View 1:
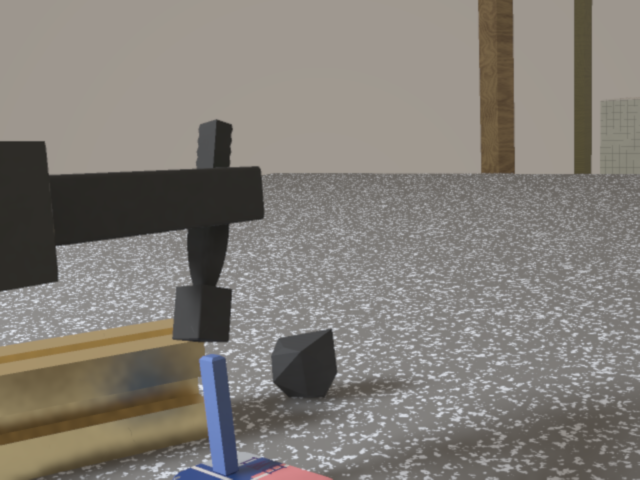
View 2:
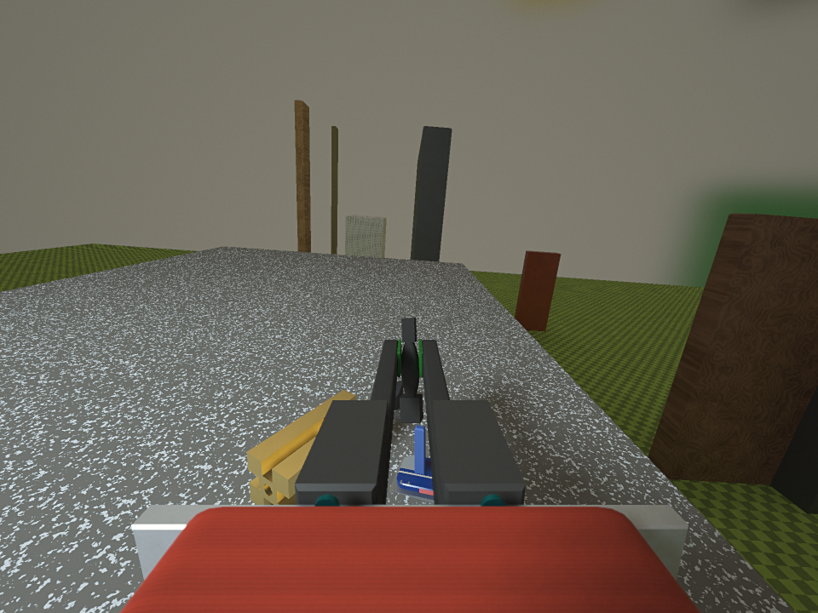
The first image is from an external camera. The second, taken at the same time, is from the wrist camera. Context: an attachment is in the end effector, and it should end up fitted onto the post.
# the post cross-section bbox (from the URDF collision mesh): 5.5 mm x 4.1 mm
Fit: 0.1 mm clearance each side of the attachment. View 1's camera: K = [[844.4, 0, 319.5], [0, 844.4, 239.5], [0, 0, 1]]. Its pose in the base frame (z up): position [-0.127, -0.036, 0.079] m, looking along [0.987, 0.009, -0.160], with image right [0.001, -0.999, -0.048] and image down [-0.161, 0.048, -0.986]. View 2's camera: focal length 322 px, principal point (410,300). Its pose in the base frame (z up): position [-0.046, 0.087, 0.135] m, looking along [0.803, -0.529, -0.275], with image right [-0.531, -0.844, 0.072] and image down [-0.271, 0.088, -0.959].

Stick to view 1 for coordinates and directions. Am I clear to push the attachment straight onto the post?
No. Swing the attachment's rear end 11° left and 14° to the near side, pivoting on its leading end. Roll it 3° clockwise, as seen from its rear end. Shift the attachment 2.4 mm right and 3.9 mm to the near side. Then slide it straight on.
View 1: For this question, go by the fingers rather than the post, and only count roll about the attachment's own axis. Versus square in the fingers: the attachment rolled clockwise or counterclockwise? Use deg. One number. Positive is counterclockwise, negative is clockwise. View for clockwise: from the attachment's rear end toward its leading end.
-12
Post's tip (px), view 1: (212,355)
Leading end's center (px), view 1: (200,341)
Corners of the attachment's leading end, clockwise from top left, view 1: (170,339), (198,339), (230,342), (202,342)
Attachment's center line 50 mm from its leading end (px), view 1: (214,150)
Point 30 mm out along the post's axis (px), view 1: (197,236)
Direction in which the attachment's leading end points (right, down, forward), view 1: [-0.05, 0.98, -0.18]
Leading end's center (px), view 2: (412,420)
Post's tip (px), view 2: (420,426)
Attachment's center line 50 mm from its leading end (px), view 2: (409,330)
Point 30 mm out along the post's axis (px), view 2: (419,378)
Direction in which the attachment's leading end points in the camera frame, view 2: [0.03, 1.00, -0.06]
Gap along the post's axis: 3.3 mm
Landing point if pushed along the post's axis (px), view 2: (412,425)
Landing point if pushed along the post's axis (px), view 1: (202,353)
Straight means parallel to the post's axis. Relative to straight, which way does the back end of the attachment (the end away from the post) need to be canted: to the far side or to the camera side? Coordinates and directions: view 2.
Camera side
